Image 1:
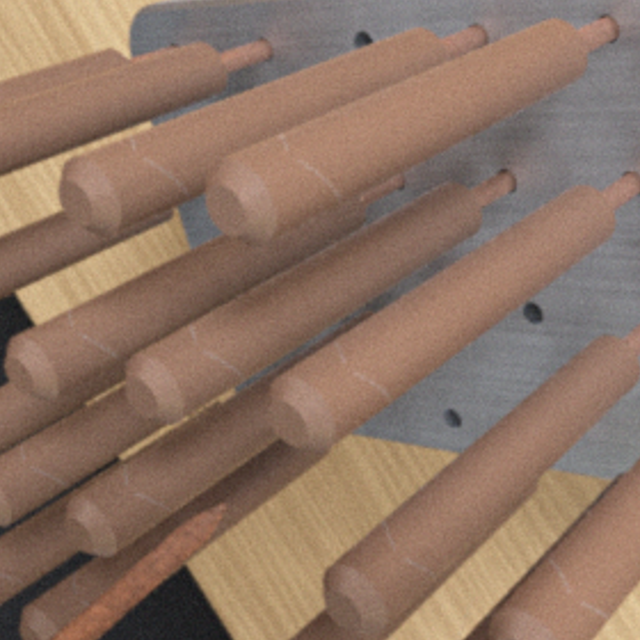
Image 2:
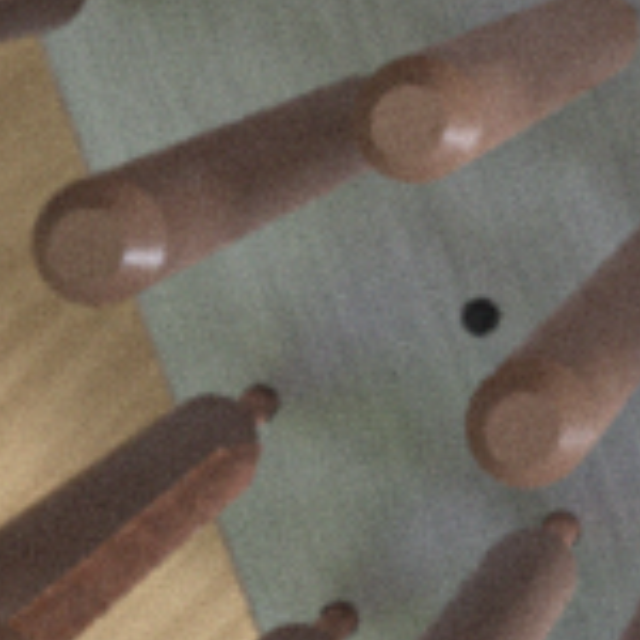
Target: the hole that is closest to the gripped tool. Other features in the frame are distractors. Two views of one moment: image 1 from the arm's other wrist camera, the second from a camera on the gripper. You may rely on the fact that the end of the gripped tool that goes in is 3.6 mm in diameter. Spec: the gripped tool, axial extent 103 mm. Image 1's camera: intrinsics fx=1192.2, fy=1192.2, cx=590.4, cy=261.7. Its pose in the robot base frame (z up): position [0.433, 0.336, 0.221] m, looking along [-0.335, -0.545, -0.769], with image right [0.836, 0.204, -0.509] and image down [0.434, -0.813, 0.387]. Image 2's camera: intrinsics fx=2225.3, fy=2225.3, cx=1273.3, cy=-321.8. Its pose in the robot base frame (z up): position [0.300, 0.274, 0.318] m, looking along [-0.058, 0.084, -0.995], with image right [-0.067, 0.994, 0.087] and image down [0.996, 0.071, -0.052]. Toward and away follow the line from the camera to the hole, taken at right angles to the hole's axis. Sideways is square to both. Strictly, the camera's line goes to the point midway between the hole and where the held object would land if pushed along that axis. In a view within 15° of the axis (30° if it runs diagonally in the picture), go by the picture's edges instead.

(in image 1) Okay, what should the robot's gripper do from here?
Tilt the gripped tool's tail end 5 degrees up in the image, pivoting on its tip. Move the gripped tool 4.6 mm down in the image and 2.7 mm closer to the camera. Then slide it straight in.
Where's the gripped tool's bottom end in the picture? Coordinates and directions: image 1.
[226, 503]
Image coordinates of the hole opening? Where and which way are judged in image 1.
[533, 313]
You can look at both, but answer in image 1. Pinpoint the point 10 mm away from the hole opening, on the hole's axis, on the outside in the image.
[500, 338]
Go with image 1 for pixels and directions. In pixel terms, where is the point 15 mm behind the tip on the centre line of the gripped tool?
[141, 578]
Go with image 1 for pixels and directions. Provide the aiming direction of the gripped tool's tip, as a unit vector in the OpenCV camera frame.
[0.46, -0.46, 0.76]
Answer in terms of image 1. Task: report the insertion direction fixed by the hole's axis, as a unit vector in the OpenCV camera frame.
[0.51, -0.39, 0.77]
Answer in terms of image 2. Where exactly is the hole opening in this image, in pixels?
[480, 316]
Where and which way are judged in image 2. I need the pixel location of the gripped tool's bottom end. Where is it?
[260, 445]
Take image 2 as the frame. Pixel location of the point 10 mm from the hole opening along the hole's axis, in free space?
[454, 339]
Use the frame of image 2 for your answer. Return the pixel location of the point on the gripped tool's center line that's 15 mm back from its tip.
[171, 521]
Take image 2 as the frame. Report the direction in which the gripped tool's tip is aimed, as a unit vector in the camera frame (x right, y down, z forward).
[-0.03, -0.01, 1.00]
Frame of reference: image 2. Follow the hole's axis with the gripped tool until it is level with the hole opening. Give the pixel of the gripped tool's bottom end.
[486, 265]
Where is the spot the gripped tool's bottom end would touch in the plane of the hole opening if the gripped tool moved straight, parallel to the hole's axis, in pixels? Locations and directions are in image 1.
[507, 298]
